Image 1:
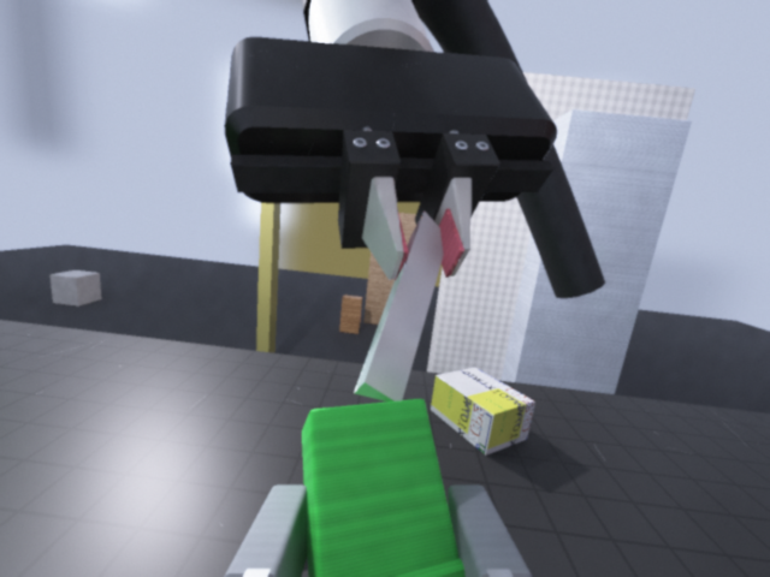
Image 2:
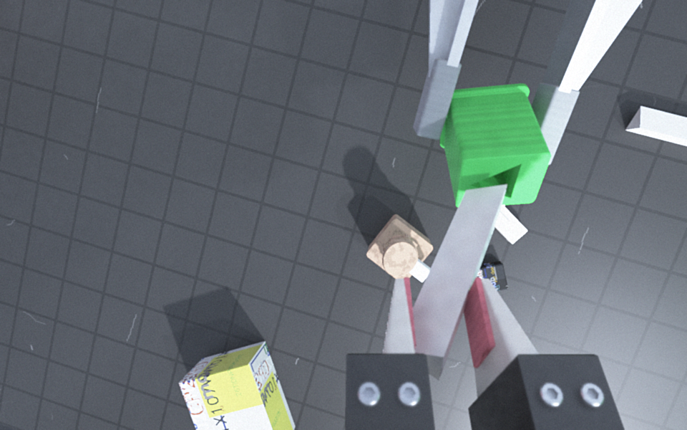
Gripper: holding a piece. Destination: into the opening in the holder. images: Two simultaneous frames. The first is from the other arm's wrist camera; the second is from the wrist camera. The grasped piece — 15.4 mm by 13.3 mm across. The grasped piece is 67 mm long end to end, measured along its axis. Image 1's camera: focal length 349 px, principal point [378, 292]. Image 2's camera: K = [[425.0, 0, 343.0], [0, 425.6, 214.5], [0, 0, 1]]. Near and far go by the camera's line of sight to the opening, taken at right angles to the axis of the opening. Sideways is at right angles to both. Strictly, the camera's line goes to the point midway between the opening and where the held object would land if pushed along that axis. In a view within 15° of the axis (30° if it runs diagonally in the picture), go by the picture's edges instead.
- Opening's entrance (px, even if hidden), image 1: [359, 415]
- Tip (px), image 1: [372, 393]
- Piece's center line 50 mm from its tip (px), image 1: [416, 262]
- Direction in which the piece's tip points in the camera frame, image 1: [-0.31, 0.81, -0.51]
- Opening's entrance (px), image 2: [500, 183]
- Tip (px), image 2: [490, 196]
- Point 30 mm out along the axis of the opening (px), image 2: [521, 252]
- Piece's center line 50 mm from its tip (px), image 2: [445, 309]
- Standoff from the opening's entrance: 5.9 mm
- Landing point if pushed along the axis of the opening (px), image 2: [487, 184]
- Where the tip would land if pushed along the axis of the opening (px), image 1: [375, 414]
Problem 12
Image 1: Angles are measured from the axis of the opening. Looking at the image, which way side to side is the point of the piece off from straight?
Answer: Left
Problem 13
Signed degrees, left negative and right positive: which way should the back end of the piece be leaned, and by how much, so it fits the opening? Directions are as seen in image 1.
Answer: -27°
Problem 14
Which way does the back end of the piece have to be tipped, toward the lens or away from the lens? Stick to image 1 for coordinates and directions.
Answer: Toward the lens
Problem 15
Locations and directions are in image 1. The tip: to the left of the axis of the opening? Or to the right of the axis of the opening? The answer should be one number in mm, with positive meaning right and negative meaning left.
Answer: 4.6
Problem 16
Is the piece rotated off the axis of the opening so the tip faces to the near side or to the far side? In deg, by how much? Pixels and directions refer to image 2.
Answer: Far side, 14°
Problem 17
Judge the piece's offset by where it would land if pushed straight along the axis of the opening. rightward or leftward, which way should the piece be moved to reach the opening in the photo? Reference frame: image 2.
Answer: rightward
